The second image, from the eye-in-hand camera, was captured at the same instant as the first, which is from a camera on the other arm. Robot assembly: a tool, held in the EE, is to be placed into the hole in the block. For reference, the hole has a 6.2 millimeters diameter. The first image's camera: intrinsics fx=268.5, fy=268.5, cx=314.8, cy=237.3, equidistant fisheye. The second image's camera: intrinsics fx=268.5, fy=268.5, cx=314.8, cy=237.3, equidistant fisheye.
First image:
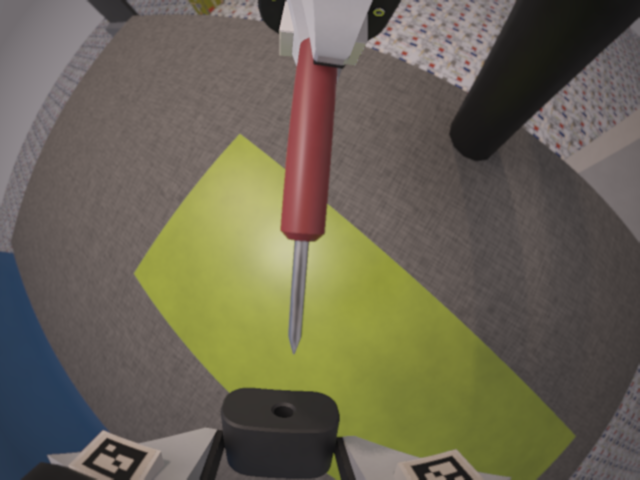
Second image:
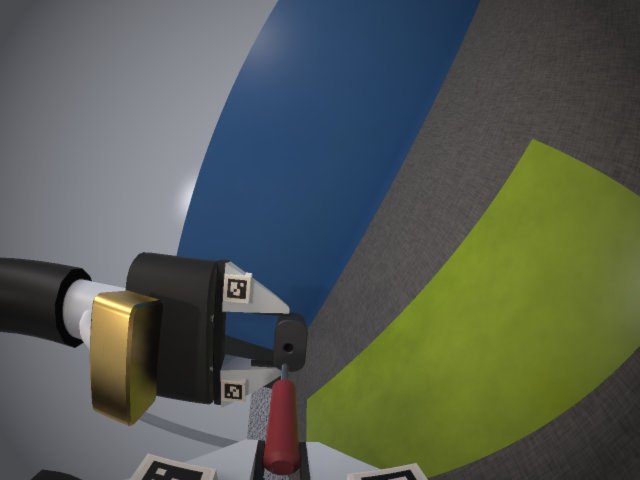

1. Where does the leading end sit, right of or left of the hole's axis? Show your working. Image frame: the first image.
Leading end at (293, 353), hole at (283, 409)
Gap along the axis ≈ 22.0 mm
Pushed straight in, it lands at (290, 413)
Its miss has a component of 6.5 px right
Scale that way ≈ 3.28 px/mm
Offset = 6.5 / 3.28 = 2.0 mm
So: right
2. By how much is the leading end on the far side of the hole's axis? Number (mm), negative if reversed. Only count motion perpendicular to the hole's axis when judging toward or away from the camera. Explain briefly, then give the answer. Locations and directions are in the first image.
The first image: leading end at (293, 353), hole at (283, 409)
The second image: leading end at (285, 363), hole at (288, 348)
Let g be the gap along the axis, d the offset away from the first image's camera, and s the offset to the right in the first image
s ≈ 2.0 mm
In the first image it looks 15.6 mm out along the axis: 0.76 g + 0.65 d - 0.01 s = 15.6
In the second image it looks -1.9 mm across the axis (right is positive): 0.99 d - 0.11 s = -1.9
Solving: g = 22.0 mm, d = -1.7 mm
So: -1.7
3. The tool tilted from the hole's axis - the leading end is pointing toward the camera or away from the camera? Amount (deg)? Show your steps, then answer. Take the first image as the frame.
If it were straight, the tool would be seen about 62° from end-on
It's seen about 61° from end-on
Its rear end leans 62 - 61 = 1° toward the camera, so its leading end points away from the camera
So: away, 1°
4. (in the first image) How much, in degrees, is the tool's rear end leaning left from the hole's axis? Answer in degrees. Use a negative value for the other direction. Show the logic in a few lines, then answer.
Leading end at (293, 353)
50 mm back along its center line: (308, 163)
If it were straight, that would be at (308, 163)
The difference has a component of 0.4 px left
At about 4.04 px/mm, that's 0.4 / 4.04 = 0.1 mm
Its rear end leans asin(0.1 / 50) = 0° that way
So: 0
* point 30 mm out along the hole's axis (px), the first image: (288, 324)
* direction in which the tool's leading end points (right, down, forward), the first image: [-0.08, 0.99, 0.07]
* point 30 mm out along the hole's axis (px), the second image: (288, 366)
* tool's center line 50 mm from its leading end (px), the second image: (283, 407)
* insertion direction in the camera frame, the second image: [-0.10, 0.07, 0.99]
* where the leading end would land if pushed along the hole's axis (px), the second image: (285, 350)
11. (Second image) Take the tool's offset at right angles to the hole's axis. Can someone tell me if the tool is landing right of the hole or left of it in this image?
It's landing left of it.
